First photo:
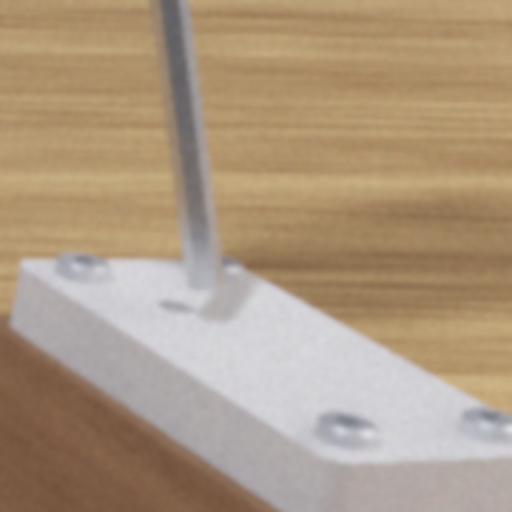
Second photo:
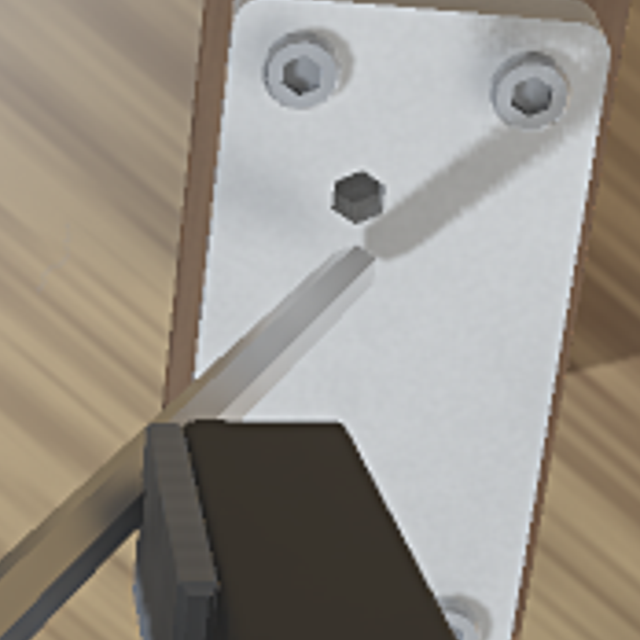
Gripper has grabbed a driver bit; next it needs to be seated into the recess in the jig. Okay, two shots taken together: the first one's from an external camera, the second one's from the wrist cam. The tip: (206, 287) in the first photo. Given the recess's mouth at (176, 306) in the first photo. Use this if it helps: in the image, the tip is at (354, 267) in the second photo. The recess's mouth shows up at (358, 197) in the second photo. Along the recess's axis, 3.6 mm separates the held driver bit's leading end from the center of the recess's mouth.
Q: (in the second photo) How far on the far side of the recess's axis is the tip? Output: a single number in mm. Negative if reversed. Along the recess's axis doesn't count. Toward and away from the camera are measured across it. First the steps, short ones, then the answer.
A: The second photo: tip at (354, 267), recess at (358, 197)
The first photo: tip at (206, 287), recess at (176, 306)
Let g be the gap along the axis, d the offset away from the second photo's camera, and s the offset to the right in the second photo
s ≈ -0.9 mm
In the second photo it looks 5.3 mm out along the axis: 0.36 g + 0.93 d + 0.01 s = 5.3
In the first photo it looks 2.5 mm out along the axis: 0.96 g - 0.18 d + 0.2 s = 2.5
Solving: g = 3.6 mm, d = 4.3 mm
Final answer: 4.3
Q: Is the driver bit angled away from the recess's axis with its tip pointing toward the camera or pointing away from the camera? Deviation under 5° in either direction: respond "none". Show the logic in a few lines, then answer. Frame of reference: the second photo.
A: Tip at (354, 267)
50 mm back along its center line: (161, 455)
If it were straight, that would be at (384, 599)
The difference has a component of 140.5 px toward the camera
At about 15.27 px/mm, that's 140.5 / 15.27 = 9.2 mm
Its tail end leans asin(9.2 / 50) = 11° that way, so its tip points away from the camera
Final answer: away
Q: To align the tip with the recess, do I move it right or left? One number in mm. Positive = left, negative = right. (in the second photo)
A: -0.9
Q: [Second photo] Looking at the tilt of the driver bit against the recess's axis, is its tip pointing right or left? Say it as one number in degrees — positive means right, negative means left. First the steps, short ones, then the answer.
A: Tip at (354, 267)
50 mm back along its center line: (161, 455)
If it were straight, that would be at (384, 599)
The difference has a component of 207.4 px left
At about 17.37 px/mm, that's 207.4 / 17.37 = 11.9 mm
Its tail end leans asin(11.9 / 50) = 14° that way, so its tip points right
Final answer: 14
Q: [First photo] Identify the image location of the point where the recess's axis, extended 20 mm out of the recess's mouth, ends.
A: (211, 120)
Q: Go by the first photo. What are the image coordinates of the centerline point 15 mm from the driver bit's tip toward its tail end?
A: (187, 145)
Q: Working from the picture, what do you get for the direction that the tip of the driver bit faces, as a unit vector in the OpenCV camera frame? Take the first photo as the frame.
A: [0.14, 0.96, 0.26]
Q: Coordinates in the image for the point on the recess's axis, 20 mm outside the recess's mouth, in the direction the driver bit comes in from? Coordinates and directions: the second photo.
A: (369, 299)
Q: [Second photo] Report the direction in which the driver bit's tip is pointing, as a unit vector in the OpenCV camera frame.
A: [0.39, -0.21, 0.90]
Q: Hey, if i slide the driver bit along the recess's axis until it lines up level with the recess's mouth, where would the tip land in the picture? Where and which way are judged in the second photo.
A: (352, 249)
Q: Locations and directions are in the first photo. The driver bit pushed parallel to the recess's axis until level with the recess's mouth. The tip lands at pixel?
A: (199, 320)
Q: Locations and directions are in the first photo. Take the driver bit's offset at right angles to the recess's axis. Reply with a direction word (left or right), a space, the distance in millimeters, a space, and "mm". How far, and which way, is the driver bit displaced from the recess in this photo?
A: right 2.6 mm
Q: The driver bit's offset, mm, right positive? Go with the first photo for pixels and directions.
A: 2.6 mm
